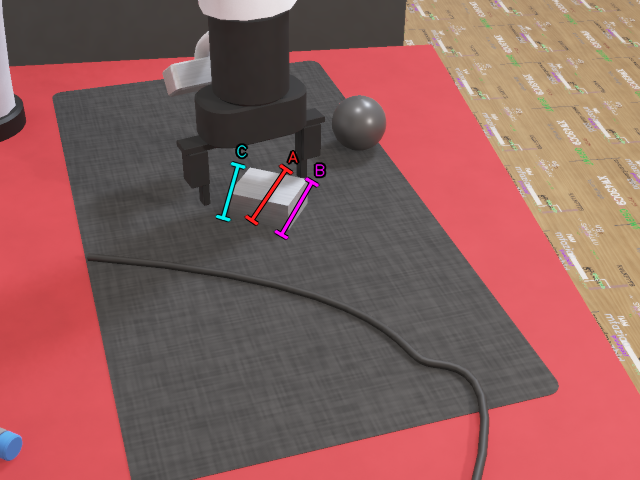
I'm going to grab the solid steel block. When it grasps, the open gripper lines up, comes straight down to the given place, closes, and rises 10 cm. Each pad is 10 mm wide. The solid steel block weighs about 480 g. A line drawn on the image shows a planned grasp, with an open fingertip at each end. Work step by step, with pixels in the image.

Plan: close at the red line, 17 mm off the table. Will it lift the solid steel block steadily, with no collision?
Open fingertips: (251, 220) and (286, 169)
Way in: clear.
The fingers overlap it by 8 mm from their tips.
Width at the pads: 45 mm
Once gripped, the pads press on it head-on.
Weight: about 480 g
Center of mass: (268, 198), 1 mm horizontally from the middle of where it's gripped
The pads can hold that.
Answer: Yes
